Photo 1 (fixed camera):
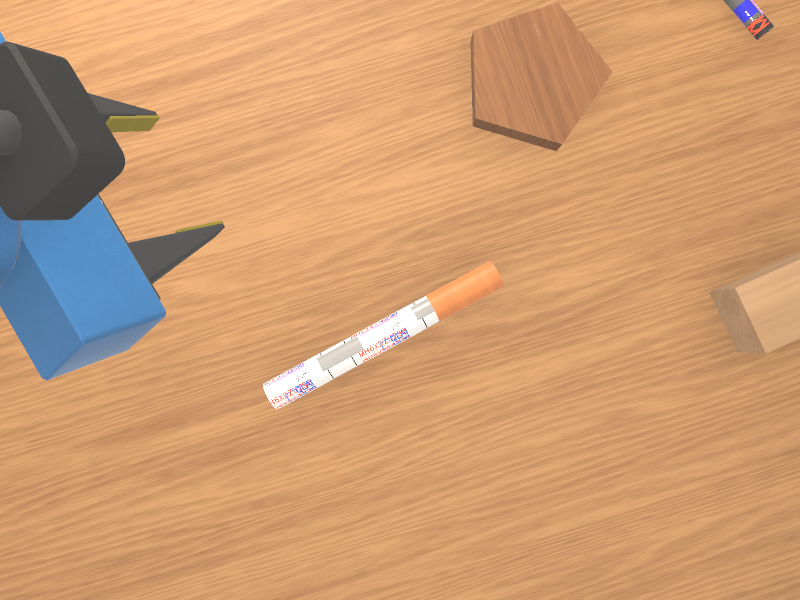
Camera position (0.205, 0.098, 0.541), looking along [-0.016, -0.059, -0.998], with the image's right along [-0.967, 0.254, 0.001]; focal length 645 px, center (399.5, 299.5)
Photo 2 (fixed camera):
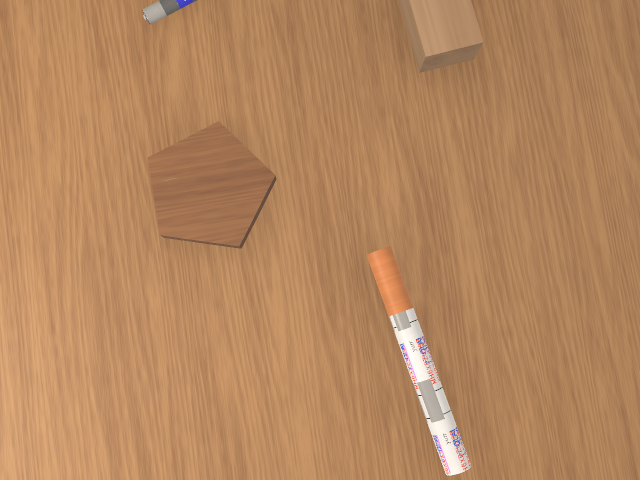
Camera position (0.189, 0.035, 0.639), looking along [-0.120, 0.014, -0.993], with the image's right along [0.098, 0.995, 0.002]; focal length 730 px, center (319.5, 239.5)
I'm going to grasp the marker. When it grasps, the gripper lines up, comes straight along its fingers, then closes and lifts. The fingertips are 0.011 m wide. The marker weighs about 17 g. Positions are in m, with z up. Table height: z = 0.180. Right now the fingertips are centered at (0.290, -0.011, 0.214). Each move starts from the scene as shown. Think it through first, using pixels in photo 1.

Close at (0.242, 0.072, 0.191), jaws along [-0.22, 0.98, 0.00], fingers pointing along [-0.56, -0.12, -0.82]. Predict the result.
Open fingertips: (296, 259) and (348, 360)
Their height above the table: 0.011 m
Way in: a finger hits the marker at (332, 369).
Answer: A finger hits the marker on the way in.

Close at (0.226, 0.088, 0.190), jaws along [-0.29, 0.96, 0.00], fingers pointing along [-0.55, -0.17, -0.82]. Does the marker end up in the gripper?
Open fingertips: (328, 283) and (387, 380)
Their height above the table: 0.010 m
Way in: clear.
The fingers overlap it by 0.011 m from their tips.
Width at the pads: 0.016 m
Once gripped, the pads press on it about 15° from head-on.
Weight: about 17 g
Center of mass: (384, 334)
The pads can hold that.
Answer: Yes
